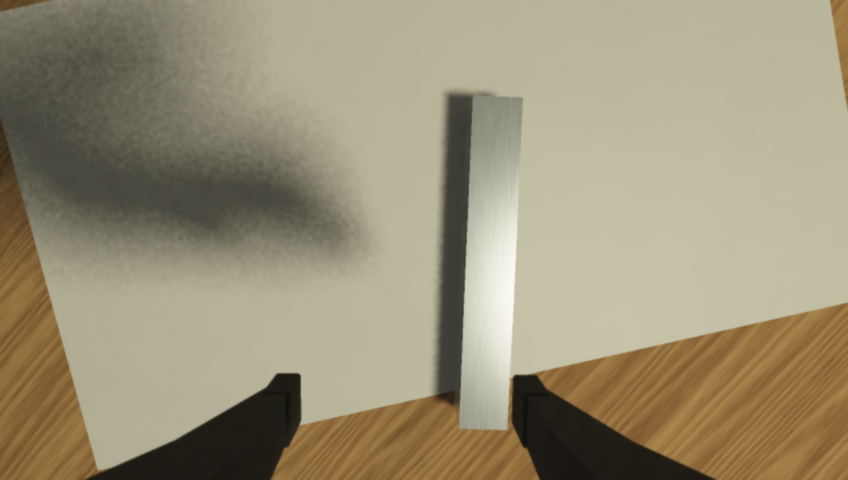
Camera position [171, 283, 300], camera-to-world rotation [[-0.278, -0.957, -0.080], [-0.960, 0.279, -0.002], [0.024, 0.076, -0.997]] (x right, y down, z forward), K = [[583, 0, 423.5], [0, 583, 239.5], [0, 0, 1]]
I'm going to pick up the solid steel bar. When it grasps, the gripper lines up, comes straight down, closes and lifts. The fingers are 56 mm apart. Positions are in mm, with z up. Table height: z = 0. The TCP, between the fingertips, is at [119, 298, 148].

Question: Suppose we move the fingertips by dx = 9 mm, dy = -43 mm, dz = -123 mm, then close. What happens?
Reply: It's held firmly, and lifts cleanly.

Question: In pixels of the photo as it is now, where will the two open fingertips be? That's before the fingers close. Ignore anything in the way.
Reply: [431, 264] and [548, 265]
